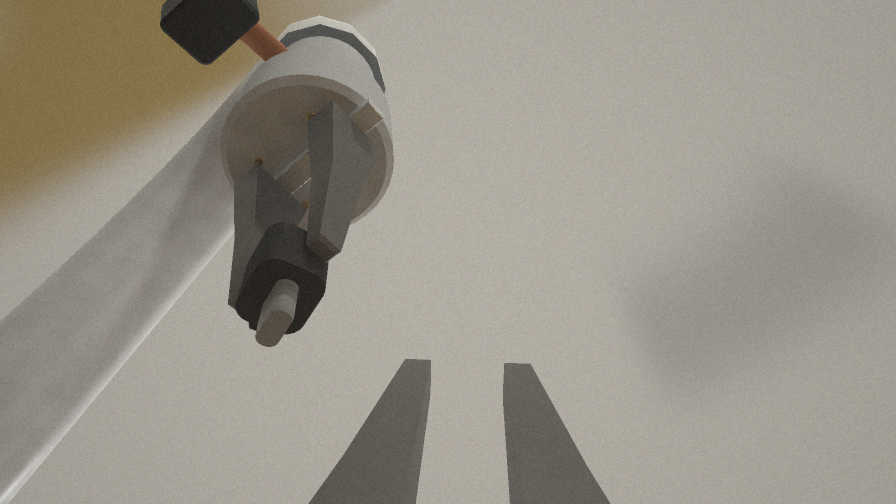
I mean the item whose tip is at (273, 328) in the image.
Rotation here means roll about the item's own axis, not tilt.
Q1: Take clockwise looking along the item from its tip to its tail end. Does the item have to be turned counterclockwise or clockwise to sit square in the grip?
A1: Clockwise
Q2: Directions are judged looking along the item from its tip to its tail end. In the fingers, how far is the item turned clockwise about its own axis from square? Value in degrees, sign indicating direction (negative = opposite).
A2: -19
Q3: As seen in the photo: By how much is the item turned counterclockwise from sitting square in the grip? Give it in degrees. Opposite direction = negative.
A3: 19
